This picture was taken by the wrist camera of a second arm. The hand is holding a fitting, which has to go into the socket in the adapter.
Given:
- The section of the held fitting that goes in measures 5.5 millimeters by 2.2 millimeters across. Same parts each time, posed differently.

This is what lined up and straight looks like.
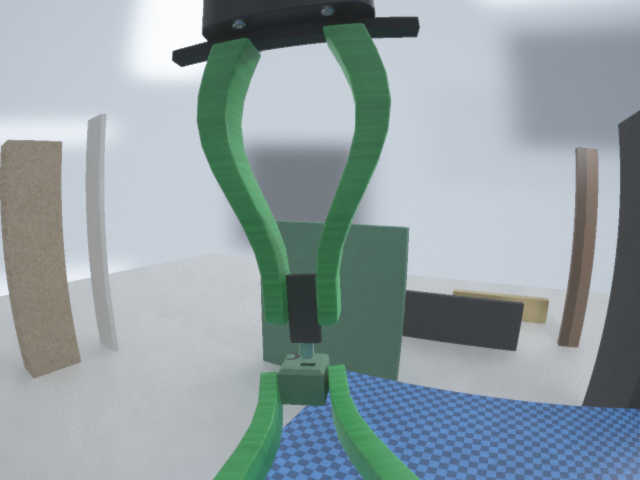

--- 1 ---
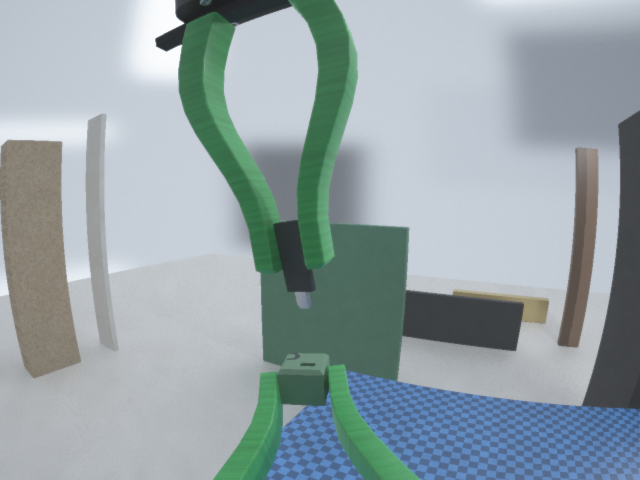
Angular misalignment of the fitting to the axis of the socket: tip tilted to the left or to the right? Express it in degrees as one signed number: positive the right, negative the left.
+8
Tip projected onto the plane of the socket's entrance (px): [308, 362]
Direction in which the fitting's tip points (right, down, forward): [0.19, 0.97, 0.18]

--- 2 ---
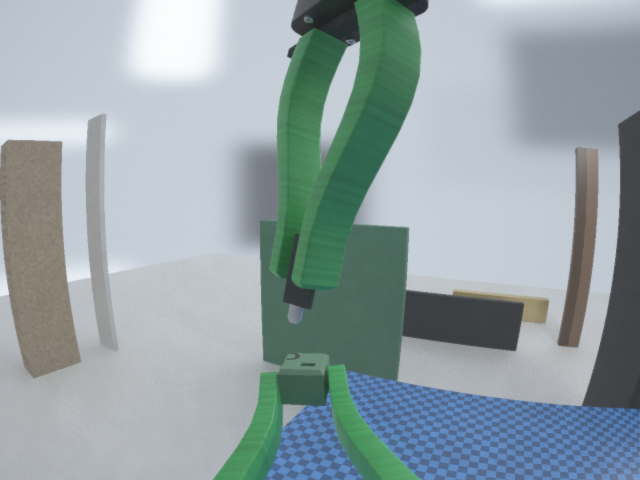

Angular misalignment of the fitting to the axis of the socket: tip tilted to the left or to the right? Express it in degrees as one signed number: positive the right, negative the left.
-14
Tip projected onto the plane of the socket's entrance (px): [296, 364]
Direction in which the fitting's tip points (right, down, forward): [-0.19, 0.98, 0.06]

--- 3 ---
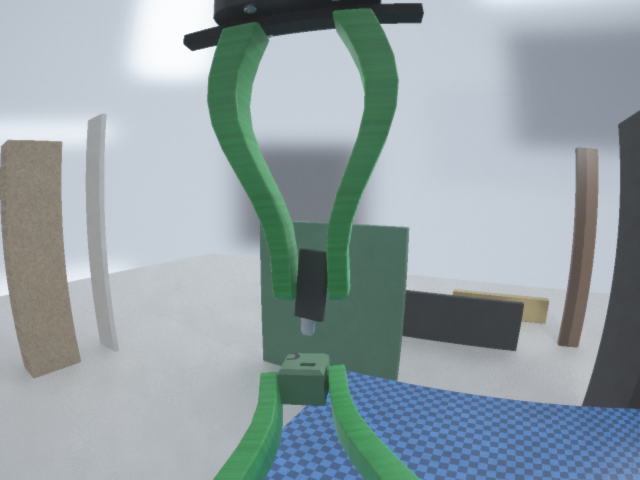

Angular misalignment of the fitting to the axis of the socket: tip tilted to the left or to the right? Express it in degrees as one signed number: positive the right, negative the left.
-8
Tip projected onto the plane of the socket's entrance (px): [308, 360]
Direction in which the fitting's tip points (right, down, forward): [-0.09, 0.99, 0.15]
